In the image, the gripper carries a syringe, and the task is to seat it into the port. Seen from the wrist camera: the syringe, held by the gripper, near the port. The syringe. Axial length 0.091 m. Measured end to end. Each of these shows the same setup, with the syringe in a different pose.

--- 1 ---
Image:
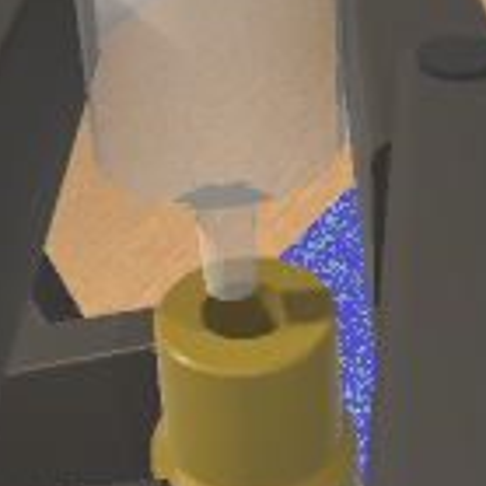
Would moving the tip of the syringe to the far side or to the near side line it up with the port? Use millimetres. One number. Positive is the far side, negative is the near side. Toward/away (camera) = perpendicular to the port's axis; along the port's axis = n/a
-0.2
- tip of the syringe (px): (231, 284)
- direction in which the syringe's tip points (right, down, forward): [0.06, 0.94, 0.34]

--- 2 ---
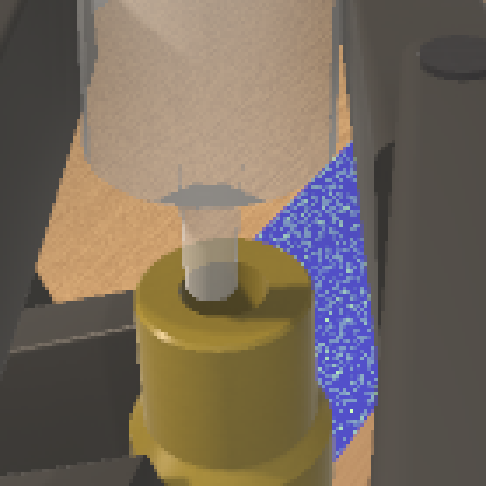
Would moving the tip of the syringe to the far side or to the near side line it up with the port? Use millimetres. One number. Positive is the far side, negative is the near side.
+2.6
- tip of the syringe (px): (210, 285)
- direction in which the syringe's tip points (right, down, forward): [-0.01, 0.94, 0.34]

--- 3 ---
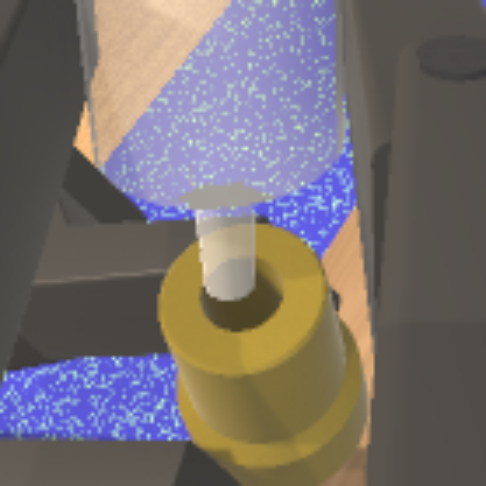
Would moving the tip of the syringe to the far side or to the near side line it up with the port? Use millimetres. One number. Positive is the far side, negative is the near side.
+4.2
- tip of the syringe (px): (230, 284)
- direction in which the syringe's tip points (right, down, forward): [0.06, 0.94, 0.34]
